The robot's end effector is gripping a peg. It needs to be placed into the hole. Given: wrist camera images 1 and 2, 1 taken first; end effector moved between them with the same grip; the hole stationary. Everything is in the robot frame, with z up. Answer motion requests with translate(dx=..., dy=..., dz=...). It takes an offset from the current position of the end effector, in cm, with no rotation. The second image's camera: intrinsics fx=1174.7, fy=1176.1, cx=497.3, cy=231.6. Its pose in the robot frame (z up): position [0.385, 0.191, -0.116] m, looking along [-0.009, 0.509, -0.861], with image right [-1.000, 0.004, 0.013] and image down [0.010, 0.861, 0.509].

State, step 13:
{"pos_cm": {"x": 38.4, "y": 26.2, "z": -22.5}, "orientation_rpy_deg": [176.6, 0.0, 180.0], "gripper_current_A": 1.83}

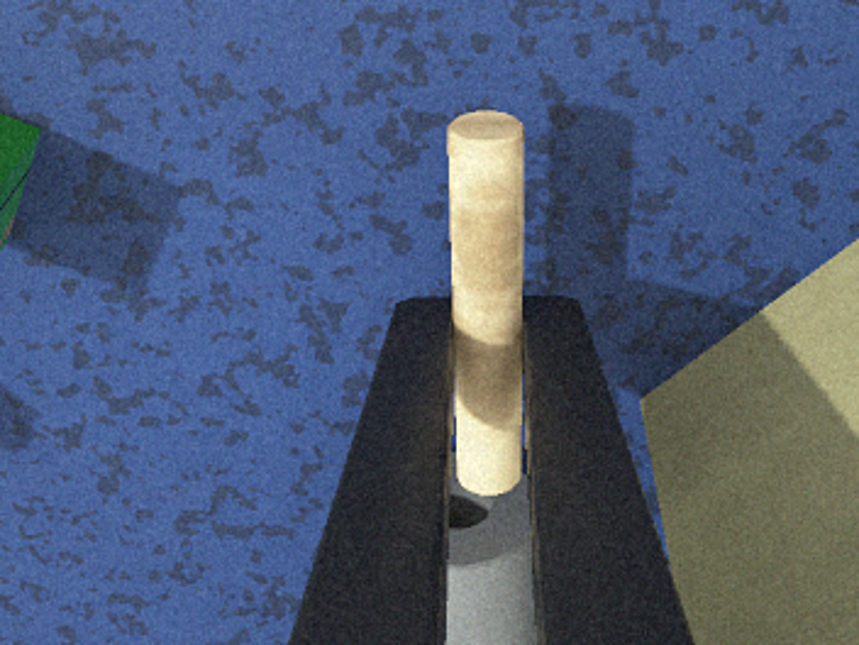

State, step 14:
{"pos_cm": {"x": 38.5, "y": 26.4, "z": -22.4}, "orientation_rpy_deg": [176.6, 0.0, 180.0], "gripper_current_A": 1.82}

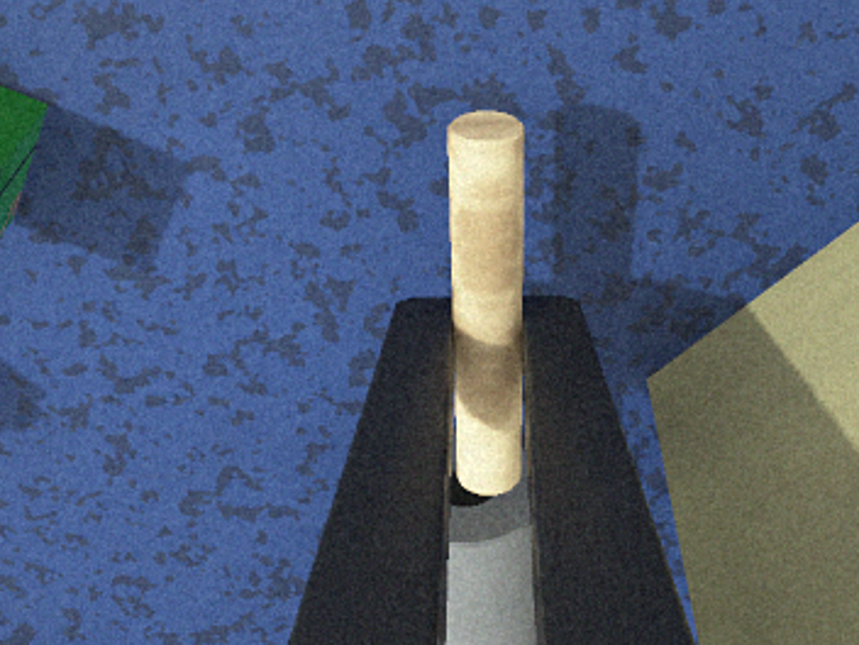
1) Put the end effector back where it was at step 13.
translate(dx=-0.1, dy=-0.2, dz=-0.1)
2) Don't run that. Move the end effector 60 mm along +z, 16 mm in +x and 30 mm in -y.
translate(dx=1.6, dy=-3.0, dz=6.0)
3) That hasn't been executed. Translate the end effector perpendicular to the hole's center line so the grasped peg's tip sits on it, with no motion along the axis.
translate(dx=0.3, dy=0.0, dz=-0.3)
